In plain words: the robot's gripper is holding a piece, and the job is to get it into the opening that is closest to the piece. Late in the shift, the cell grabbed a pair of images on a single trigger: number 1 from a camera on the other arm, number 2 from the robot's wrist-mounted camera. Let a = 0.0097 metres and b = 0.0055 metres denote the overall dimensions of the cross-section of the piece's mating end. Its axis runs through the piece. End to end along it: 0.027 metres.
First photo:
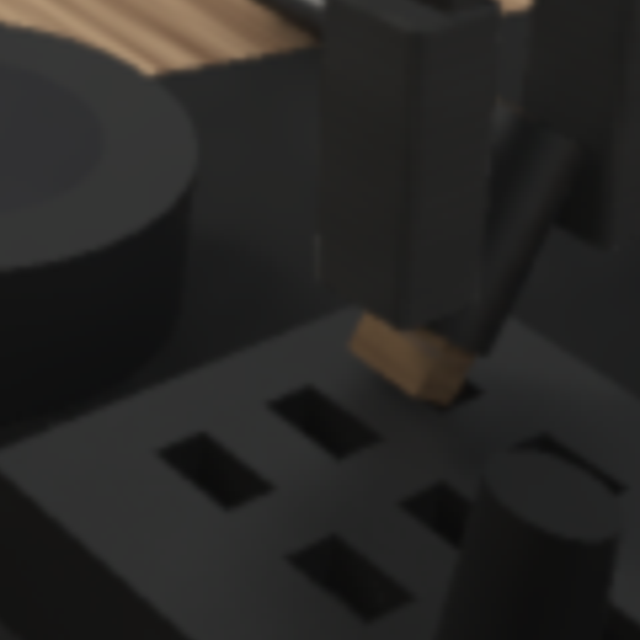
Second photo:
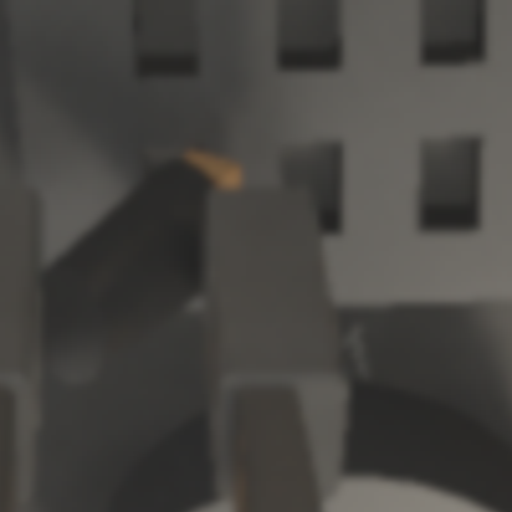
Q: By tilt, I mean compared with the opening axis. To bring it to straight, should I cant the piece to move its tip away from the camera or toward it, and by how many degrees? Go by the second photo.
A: Tip away from the camera, 2°
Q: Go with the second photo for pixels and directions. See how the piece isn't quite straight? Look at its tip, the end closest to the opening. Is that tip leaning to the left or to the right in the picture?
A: Right
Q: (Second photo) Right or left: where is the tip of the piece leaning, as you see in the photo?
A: right
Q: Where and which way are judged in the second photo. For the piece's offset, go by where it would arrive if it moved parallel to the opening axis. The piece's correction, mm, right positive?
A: -4 mm
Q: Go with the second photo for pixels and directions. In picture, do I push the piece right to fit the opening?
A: No
